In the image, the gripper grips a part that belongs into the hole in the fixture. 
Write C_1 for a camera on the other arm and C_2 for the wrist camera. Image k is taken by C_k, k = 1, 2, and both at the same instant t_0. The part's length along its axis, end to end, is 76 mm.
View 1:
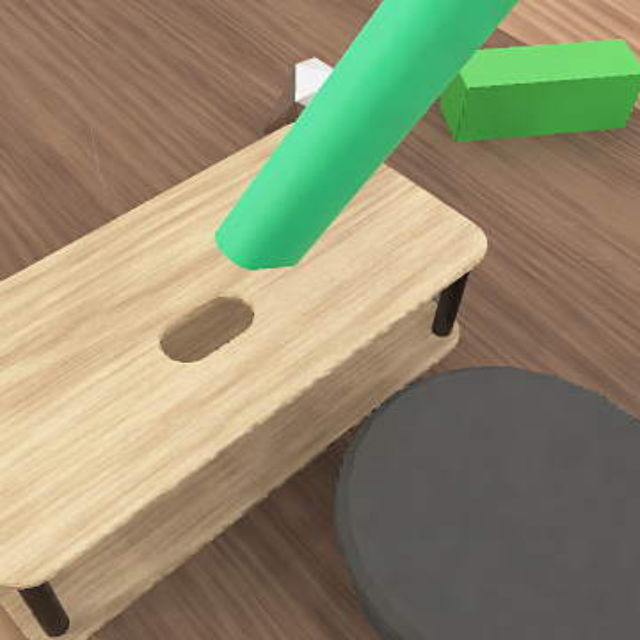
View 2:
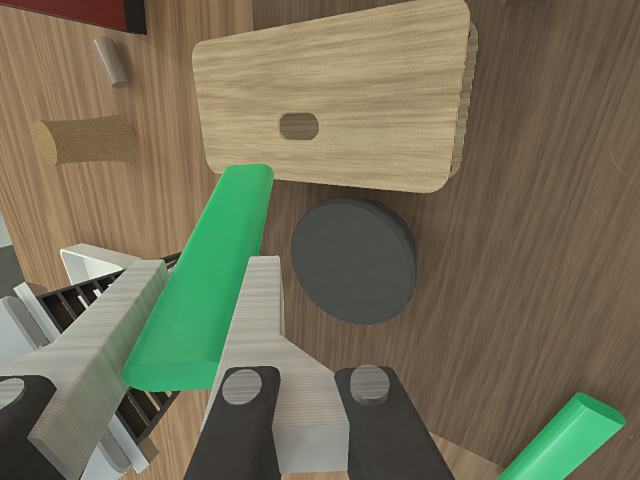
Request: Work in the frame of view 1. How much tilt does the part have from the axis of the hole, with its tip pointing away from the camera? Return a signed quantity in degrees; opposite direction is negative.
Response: -7.2
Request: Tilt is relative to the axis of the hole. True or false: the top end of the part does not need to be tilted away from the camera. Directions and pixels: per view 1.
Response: True
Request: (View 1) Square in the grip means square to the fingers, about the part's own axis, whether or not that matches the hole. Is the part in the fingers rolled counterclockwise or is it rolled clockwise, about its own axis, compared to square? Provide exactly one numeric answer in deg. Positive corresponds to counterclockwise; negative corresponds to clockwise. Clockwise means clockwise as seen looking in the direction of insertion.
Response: 2.0
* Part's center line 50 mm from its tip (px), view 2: (215,269)
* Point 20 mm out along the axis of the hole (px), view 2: (267,128)
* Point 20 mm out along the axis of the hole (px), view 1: (201,249)
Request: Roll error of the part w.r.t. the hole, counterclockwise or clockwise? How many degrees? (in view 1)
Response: Clockwise, 1.9 degrees
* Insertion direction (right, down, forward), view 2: [0.50, -0.32, 0.81]
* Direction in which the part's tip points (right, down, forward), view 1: [-0.57, 0.57, 0.59]
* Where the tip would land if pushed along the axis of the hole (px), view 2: (297,164)
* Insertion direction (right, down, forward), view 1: [-0.02, 0.56, 0.83]
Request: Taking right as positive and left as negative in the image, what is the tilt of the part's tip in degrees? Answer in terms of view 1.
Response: -34.0°
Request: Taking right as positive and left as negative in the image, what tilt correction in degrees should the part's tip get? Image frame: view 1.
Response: 34.0°
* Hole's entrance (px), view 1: (207,326)
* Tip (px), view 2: (248,175)
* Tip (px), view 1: (258,247)
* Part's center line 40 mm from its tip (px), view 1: (438,19)
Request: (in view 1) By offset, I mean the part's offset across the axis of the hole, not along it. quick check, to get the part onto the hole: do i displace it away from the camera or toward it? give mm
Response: away from the camera, 12.5 mm
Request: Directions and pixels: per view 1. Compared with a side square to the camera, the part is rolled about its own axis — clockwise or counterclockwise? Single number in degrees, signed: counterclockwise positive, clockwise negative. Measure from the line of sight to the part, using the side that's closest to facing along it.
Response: -27.0
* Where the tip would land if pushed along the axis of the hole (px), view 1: (258,375)
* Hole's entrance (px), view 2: (297,126)
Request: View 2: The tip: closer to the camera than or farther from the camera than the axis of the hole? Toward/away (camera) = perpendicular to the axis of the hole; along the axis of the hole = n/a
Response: Farther
